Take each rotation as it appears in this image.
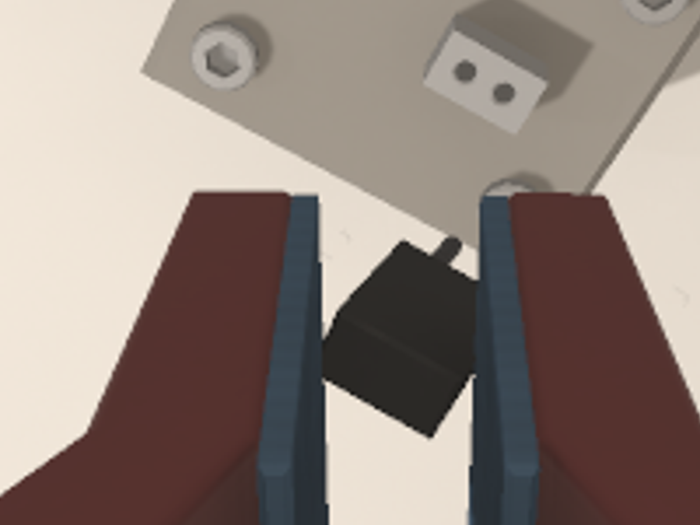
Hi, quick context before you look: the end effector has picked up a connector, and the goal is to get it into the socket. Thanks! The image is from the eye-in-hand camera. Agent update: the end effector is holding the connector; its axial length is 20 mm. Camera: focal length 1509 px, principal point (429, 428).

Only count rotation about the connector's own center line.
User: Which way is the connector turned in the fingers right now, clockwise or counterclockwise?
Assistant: clockwise
